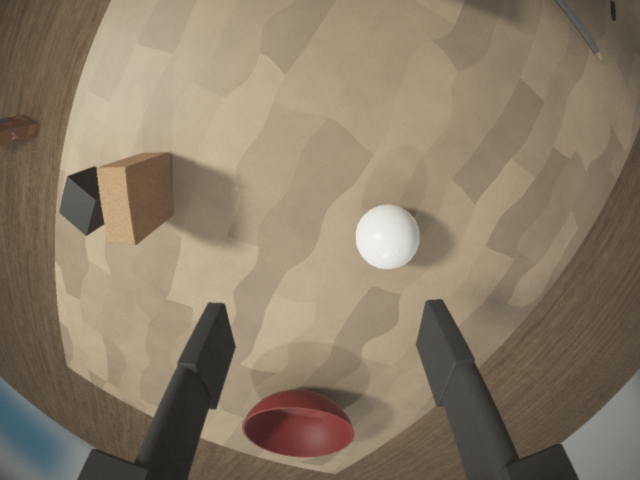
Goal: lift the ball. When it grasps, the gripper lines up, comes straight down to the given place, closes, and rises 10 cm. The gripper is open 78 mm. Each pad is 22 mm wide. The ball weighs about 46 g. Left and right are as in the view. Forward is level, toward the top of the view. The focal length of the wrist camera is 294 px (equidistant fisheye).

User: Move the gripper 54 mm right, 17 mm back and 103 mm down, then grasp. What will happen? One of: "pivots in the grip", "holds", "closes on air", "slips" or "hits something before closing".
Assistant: slips

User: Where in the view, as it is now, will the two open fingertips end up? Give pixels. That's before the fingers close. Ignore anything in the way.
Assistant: (344, 253) and (444, 250)

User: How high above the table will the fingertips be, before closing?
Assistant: 50 mm
